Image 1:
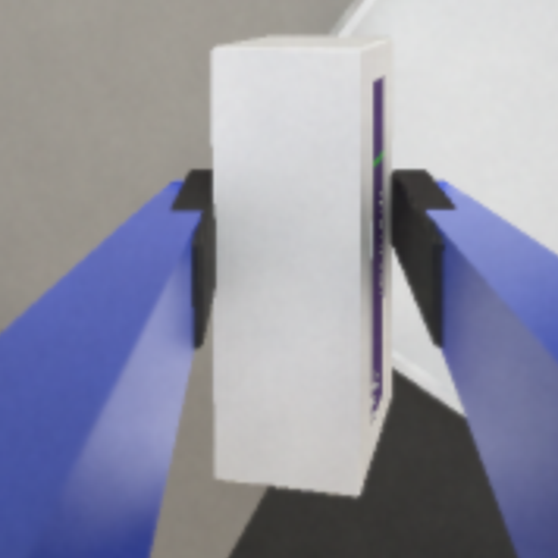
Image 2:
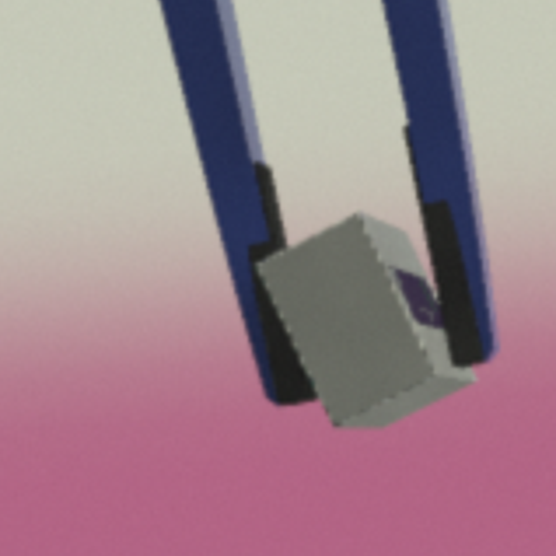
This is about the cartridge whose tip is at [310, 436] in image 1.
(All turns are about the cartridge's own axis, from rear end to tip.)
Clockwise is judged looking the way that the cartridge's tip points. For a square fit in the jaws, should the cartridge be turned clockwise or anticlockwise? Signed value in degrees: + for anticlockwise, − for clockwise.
14.1
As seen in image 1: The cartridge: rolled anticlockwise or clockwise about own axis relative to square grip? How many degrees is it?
clockwise, 14.1 degrees
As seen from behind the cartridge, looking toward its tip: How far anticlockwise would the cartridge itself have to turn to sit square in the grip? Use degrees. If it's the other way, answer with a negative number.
14.1
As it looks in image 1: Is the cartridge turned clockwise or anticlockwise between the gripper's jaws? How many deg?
clockwise, 14.1 degrees
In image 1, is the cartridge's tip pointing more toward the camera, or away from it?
away
